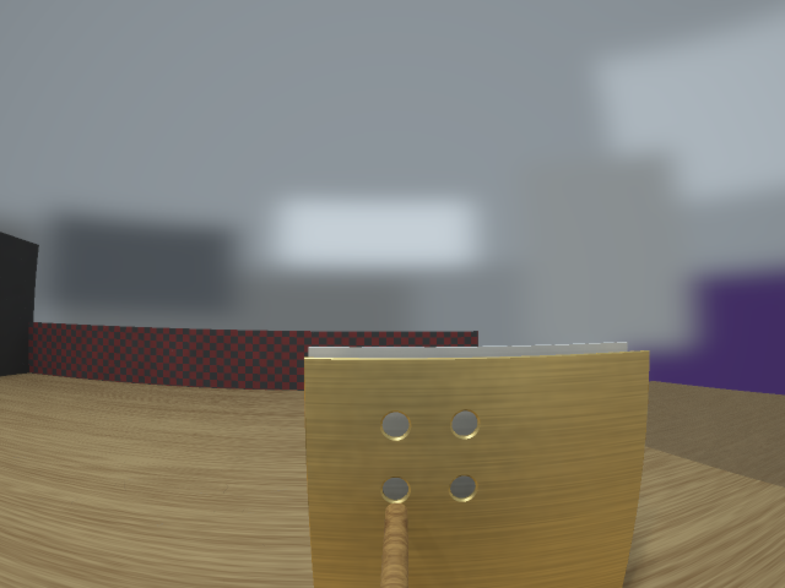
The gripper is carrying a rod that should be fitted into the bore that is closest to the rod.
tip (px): (396, 511)
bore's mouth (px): (395, 490)
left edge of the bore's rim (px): (382, 490)
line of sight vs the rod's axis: 37.5°
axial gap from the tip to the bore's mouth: 8.5 mm
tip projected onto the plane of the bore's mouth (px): (396, 501)
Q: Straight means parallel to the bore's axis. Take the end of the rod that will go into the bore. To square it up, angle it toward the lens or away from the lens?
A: Away from the lens
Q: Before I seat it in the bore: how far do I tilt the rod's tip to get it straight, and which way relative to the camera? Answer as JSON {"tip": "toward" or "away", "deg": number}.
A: {"tip": "away", "deg": 12.9}
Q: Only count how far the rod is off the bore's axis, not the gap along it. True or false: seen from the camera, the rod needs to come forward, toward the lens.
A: True
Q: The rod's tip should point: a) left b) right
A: a
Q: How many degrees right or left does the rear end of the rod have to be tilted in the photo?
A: 1.6° right.
